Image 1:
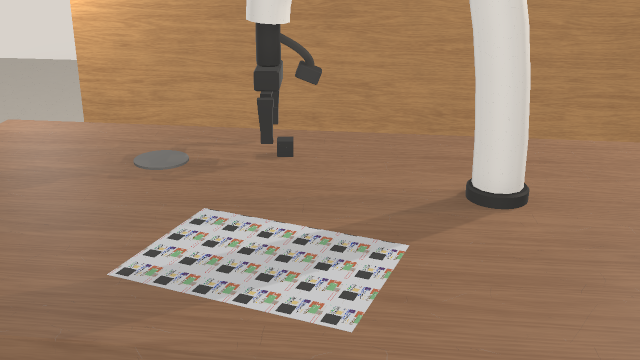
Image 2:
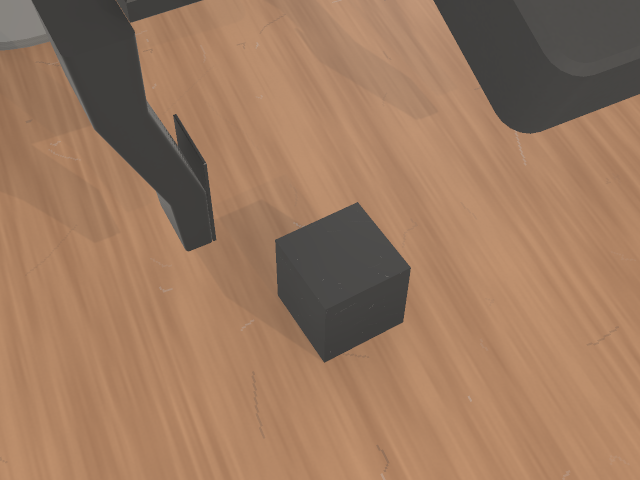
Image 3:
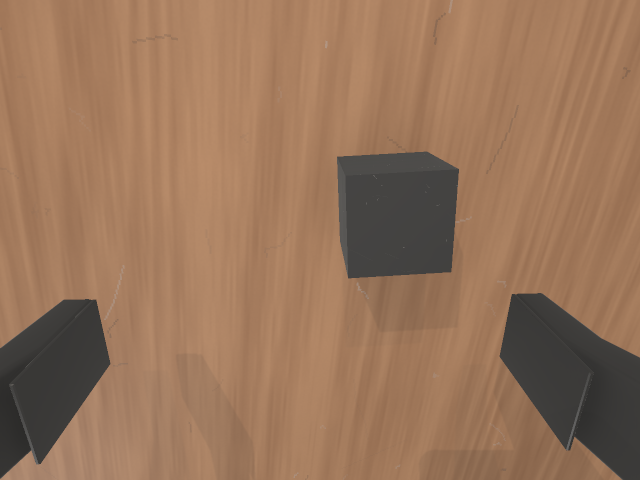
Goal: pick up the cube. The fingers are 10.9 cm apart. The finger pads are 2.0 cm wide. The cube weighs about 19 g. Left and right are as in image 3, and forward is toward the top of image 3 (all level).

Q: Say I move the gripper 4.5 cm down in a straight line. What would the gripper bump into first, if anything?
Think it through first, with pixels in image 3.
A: Path of the gripper's tip: [307, 329] to [307, 262]
Height above the table: 3.1 cm to -1.3 cm
After 3.1 cm, a finger hits the table at [470, 249].
Answer: The table
